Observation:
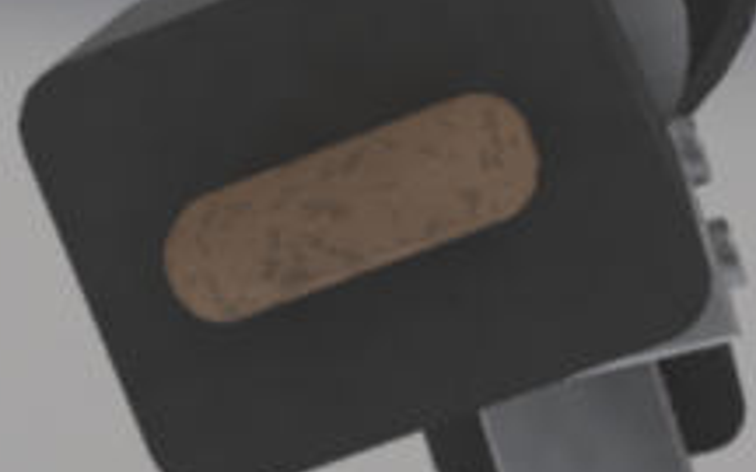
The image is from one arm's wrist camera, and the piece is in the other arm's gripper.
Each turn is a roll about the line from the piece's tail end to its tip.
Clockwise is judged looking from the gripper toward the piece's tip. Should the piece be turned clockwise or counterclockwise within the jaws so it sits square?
Counterclockwise
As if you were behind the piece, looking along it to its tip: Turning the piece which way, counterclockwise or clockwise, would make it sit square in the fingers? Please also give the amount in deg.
Counterclockwise, 6 deg
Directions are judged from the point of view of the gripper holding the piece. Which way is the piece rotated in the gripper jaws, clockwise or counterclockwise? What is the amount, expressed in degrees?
Clockwise, 6 deg
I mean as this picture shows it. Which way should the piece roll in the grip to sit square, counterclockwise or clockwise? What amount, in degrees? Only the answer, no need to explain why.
Clockwise, 6 deg
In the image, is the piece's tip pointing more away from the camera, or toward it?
Toward
